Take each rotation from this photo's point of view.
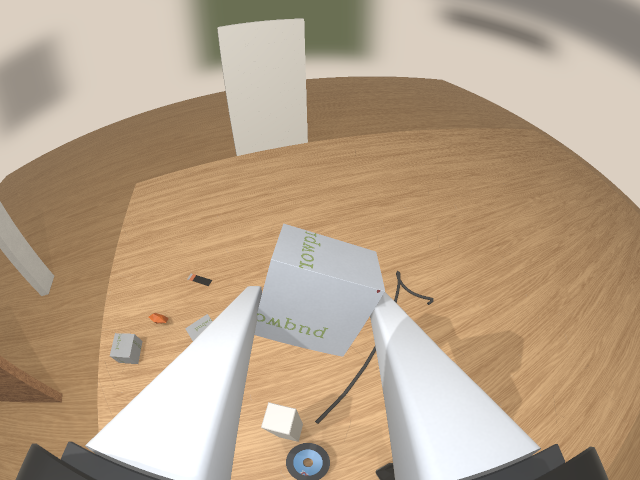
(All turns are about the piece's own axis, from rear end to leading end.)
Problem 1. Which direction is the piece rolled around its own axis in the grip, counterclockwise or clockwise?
clockwise
